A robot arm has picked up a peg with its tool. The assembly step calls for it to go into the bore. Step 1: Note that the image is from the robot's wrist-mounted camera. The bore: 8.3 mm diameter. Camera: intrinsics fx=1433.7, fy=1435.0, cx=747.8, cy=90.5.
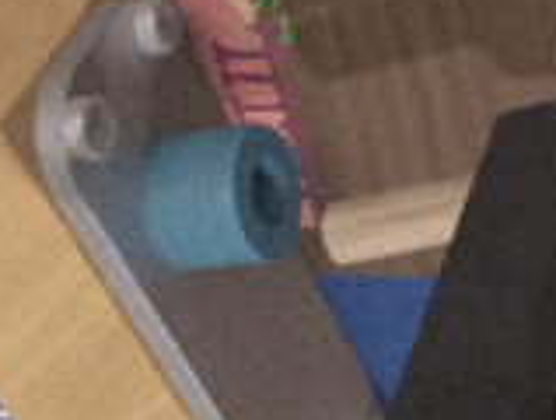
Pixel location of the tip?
(340, 233)
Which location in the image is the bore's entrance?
(269, 191)
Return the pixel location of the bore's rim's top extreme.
(266, 156)
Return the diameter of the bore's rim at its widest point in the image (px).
71 px
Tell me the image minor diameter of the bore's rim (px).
35 px
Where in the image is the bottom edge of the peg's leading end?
(346, 264)
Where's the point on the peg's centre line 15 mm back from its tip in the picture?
(454, 208)
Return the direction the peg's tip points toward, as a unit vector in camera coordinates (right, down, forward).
[-0.94, 0.22, 0.25]
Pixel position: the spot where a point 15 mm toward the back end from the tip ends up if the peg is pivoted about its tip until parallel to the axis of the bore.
(461, 221)
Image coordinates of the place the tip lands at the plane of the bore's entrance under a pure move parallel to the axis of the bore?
(280, 239)
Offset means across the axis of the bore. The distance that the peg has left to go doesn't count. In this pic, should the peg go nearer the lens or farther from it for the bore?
Nearer
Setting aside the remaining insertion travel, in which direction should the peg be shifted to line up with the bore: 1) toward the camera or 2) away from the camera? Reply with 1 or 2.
1
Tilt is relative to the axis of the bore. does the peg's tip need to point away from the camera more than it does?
no
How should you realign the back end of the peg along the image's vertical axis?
Tilt it down
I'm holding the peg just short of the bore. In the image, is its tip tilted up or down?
Down
